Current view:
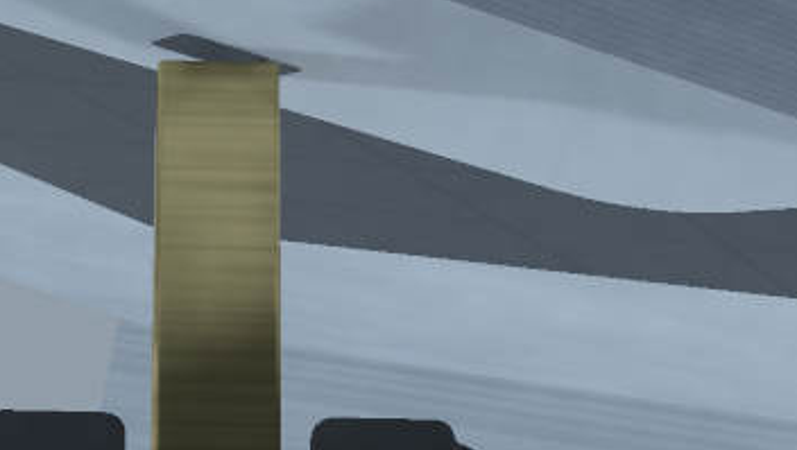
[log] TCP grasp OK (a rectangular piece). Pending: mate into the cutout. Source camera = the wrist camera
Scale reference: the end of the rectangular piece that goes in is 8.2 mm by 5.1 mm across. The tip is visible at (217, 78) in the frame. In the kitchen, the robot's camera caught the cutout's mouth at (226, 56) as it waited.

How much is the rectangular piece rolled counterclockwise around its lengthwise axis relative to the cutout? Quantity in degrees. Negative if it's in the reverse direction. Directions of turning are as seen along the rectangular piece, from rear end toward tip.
26
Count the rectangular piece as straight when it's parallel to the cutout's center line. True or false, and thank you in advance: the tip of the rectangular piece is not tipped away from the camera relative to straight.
False
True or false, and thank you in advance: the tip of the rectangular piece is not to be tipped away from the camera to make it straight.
True
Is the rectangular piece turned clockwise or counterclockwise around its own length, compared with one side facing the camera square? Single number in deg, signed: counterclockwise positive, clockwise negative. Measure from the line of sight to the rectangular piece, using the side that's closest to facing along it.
-3
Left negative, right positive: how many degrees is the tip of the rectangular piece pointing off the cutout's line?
-10°
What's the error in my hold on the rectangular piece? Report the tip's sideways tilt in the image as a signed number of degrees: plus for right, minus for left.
-10°
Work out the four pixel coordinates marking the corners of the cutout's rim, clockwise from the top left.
(145, 43), (185, 32), (307, 70), (264, 79)
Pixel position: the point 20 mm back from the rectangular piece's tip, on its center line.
(215, 356)
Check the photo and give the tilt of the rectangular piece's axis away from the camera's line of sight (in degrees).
63 deg
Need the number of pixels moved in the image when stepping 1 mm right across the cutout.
14.8
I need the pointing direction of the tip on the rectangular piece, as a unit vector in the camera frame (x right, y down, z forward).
[0.01, -0.95, 0.31]
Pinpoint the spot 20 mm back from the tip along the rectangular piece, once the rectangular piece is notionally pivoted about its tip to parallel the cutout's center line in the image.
(159, 366)
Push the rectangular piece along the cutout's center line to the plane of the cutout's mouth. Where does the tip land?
(221, 57)
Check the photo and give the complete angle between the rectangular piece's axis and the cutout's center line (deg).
18 deg
